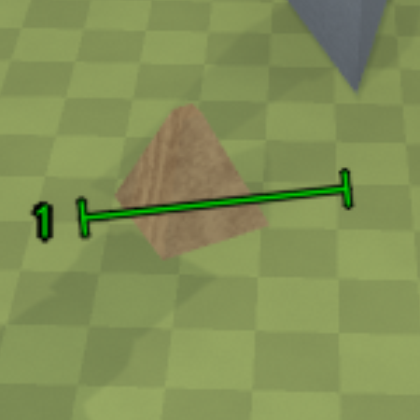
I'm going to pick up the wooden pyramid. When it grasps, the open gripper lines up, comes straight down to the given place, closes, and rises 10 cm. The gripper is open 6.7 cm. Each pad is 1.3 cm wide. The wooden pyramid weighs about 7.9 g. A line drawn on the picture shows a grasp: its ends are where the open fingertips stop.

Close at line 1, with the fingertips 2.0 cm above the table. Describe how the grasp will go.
The fingers miss it, and close on air.
